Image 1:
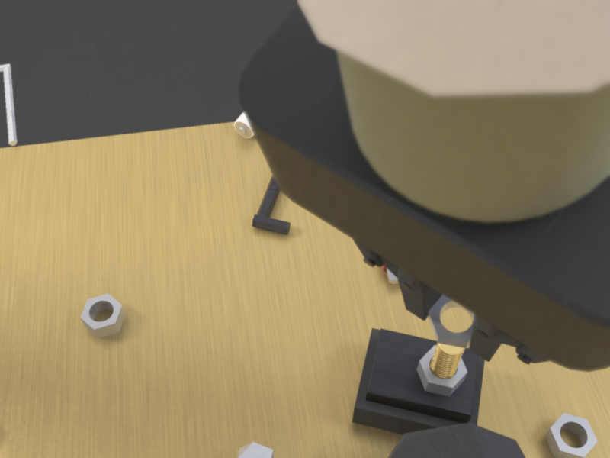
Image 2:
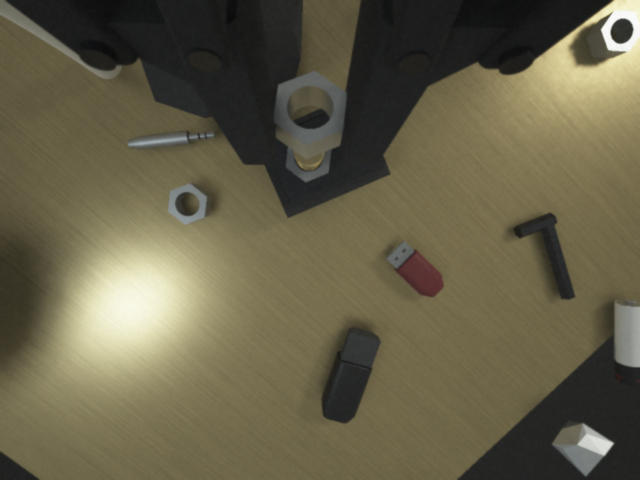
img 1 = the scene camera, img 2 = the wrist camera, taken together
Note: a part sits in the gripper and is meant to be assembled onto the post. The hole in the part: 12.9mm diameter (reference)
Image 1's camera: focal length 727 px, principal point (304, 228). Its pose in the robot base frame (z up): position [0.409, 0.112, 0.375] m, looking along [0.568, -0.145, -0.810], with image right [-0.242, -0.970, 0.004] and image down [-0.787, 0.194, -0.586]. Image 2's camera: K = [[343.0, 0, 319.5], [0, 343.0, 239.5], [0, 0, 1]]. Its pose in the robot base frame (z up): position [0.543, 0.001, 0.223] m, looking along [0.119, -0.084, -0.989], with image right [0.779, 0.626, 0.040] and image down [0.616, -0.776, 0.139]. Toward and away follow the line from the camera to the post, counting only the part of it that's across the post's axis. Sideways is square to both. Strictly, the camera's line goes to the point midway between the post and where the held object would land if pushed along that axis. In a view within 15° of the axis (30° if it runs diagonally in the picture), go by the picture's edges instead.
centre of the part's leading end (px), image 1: (455, 322)
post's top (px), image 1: (451, 342)
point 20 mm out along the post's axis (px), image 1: (460, 320)
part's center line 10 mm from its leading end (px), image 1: (456, 316)
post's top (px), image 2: (309, 150)
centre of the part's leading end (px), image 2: (310, 125)
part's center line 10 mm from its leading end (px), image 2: (310, 107)
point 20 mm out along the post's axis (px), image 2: (309, 143)
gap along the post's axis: 24.6 mm
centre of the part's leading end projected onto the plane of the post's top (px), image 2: (309, 137)
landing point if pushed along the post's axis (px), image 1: (446, 350)

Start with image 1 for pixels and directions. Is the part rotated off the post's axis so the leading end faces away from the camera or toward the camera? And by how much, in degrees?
away, 17 degrees

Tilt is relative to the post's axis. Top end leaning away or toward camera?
toward

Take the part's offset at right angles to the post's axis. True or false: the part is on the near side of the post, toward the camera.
True

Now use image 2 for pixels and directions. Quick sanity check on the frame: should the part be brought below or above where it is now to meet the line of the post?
Below

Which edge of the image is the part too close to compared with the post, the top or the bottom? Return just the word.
top

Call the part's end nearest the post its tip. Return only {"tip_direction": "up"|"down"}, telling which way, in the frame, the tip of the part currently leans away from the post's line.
{"tip_direction": "down"}

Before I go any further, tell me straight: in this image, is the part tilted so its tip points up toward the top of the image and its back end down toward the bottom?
No
